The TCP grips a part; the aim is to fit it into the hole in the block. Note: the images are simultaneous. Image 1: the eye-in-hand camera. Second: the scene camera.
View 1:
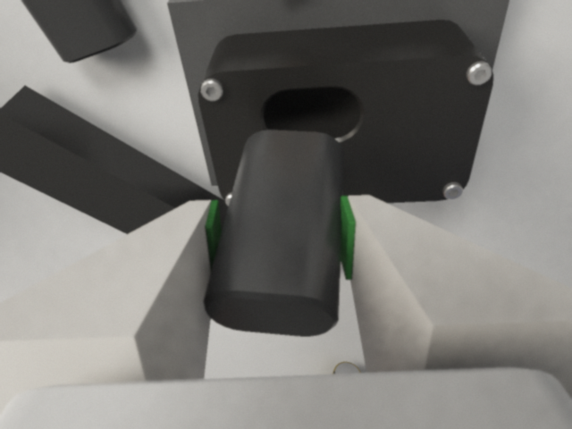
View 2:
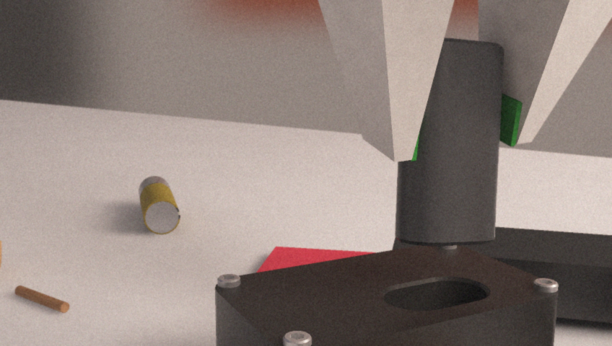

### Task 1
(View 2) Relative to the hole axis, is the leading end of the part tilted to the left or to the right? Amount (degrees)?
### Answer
0°
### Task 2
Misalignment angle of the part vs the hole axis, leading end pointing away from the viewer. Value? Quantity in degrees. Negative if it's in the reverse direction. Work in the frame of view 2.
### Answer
-8
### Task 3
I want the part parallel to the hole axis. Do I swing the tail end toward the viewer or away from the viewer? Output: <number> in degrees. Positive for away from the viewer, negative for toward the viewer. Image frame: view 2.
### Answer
-8
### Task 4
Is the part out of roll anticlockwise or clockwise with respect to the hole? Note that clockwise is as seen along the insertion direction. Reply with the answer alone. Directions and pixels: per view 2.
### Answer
clockwise
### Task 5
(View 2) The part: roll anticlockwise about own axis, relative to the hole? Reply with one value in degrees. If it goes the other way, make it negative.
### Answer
-3
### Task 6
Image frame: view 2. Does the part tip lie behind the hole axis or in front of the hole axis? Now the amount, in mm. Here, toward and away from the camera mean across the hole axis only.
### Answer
behind, 7 mm
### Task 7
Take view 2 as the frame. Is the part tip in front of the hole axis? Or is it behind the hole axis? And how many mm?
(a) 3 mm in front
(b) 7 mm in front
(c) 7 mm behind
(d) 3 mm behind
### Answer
c
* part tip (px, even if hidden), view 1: (294, 151)
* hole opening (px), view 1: (311, 117)
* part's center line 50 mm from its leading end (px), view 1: (274, 286)
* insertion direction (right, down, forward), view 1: [0.03, -0.67, 0.75]
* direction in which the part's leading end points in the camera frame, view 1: [0.11, -0.75, 0.66]
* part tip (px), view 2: (444, 240)
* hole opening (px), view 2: (435, 292)
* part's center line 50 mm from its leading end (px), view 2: (452, 72)
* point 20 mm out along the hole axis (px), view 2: (438, 226)
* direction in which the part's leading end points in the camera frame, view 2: [-0.03, 1.00, 0.06]
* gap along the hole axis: 14 mm
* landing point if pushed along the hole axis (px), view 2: (442, 284)
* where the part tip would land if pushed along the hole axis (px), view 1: (294, 129)
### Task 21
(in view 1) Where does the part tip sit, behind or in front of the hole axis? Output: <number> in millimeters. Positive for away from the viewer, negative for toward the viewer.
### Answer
4
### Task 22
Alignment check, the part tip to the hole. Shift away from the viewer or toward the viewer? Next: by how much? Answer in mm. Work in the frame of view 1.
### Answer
toward, 4 mm
